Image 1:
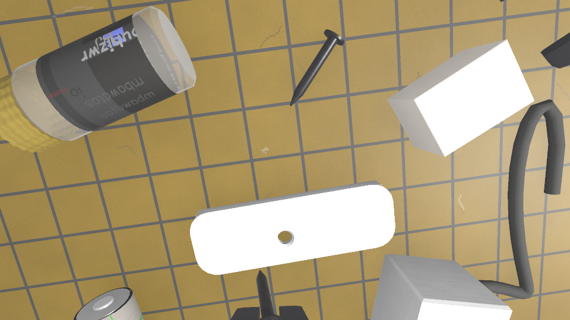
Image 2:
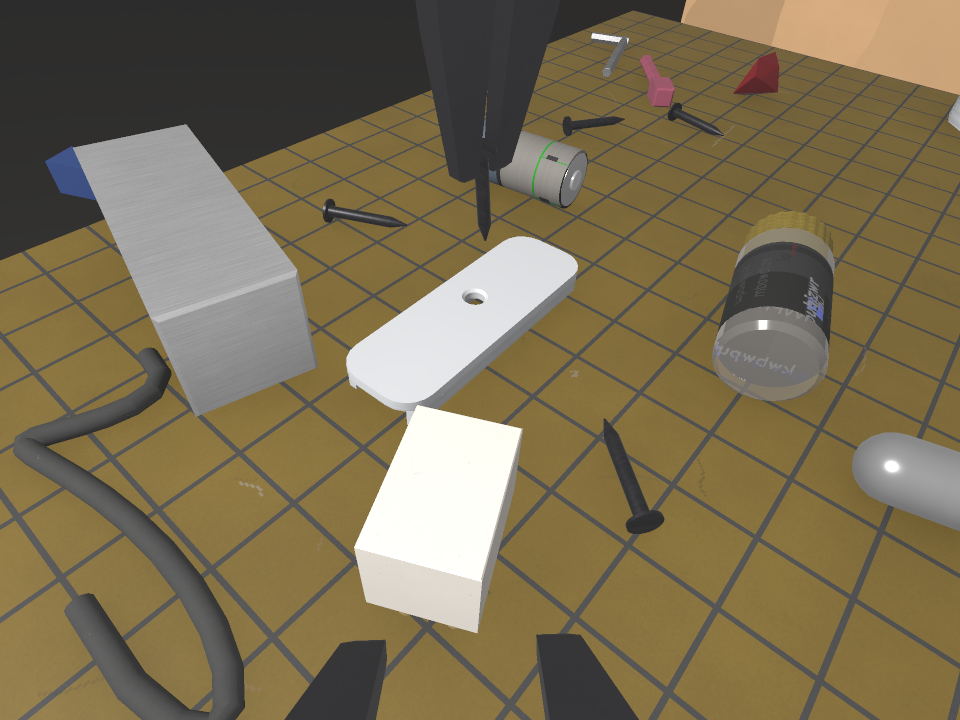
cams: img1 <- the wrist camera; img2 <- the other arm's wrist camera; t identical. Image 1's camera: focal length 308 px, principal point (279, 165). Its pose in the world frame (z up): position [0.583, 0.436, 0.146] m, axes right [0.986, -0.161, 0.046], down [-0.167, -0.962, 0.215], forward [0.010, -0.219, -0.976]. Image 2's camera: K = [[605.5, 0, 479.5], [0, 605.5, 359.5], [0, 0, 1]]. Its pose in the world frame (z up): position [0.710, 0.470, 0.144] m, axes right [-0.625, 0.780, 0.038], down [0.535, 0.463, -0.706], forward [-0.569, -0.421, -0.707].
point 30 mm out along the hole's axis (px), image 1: (290, 273)
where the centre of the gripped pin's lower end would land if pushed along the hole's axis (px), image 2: (483, 271)
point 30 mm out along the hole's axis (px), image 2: (478, 220)
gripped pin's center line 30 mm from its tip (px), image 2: (481, 161)
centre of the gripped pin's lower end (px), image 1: (260, 270)
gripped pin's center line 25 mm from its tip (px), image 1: (266, 308)
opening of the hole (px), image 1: (284, 238)
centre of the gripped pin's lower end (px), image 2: (485, 240)
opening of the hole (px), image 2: (474, 296)
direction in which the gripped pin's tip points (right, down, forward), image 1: [-0.16, -0.22, 0.96]
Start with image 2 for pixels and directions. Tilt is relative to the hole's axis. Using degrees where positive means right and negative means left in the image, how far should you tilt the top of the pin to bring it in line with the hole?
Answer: 5°
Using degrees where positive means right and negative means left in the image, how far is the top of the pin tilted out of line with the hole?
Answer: -5°
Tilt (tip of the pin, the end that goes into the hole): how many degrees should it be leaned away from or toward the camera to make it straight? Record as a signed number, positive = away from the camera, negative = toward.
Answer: -4°
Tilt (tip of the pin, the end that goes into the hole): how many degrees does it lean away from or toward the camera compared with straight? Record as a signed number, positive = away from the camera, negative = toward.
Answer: 4°
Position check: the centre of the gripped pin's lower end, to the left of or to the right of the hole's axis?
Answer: right
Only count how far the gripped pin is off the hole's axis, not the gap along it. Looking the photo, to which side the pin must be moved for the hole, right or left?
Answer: Left
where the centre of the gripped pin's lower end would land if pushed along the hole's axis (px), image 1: (260, 255)
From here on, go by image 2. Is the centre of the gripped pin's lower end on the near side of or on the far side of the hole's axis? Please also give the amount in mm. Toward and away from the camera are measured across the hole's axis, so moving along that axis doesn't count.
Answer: far side, 14.1 mm
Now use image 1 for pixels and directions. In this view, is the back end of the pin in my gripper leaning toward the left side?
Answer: No
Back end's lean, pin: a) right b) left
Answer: a
